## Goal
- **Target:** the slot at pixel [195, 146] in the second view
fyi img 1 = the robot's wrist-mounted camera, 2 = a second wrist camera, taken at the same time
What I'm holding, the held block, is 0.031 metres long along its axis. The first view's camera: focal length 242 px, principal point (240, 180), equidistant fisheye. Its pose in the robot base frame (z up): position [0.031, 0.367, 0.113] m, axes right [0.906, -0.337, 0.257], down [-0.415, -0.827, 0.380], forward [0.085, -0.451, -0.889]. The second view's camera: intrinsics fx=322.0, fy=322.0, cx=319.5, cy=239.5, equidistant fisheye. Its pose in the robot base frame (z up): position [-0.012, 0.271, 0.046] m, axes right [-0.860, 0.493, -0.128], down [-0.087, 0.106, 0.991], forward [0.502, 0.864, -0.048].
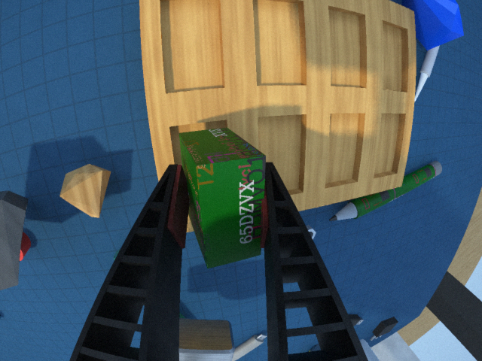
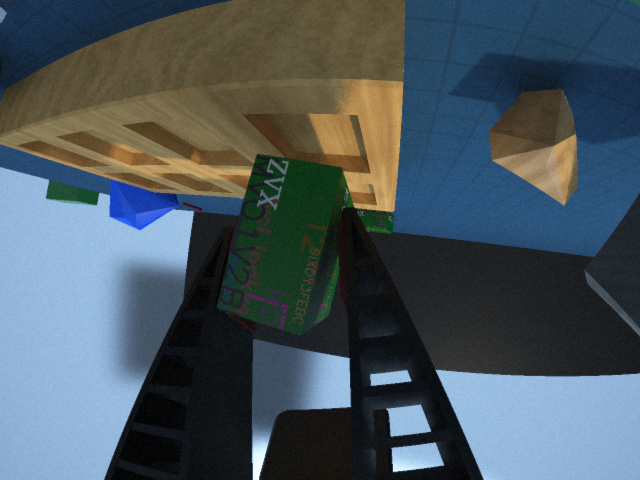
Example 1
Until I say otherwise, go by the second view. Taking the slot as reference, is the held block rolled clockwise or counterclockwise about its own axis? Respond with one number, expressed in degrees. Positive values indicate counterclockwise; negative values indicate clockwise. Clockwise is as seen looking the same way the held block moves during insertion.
-2

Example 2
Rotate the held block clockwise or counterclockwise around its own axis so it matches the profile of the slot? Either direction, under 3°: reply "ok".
ok

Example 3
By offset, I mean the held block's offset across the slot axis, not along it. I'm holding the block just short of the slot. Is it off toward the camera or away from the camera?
It's off toward the camera.

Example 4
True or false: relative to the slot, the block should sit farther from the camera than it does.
True

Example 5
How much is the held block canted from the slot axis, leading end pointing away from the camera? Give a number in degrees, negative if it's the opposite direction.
0

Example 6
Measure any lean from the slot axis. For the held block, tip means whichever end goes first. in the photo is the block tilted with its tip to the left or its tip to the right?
right

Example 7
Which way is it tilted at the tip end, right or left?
right
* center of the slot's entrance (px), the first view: (283, 158)
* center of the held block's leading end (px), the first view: (206, 172)
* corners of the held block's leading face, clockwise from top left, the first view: (179, 132), (227, 127), (229, 205), (188, 213)
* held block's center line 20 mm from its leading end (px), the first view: (221, 198)
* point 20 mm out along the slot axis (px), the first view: (305, 174)
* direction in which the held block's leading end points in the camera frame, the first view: [-0.36, -0.41, 0.84]
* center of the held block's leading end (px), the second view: (314, 184)
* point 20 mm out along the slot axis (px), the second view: (182, 218)
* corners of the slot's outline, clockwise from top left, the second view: (121, 125), (190, 117), (257, 166), (199, 165)
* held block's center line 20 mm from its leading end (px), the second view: (293, 267)
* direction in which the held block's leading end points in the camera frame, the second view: [0.24, -0.97, 0.08]
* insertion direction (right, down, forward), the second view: [0.13, -0.99, 0.05]
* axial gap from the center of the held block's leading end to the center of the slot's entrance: 8.5 mm
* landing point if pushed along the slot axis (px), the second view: (318, 150)
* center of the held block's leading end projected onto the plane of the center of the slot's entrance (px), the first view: (203, 165)

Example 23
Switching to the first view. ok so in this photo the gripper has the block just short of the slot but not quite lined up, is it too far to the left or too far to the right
too far to the left
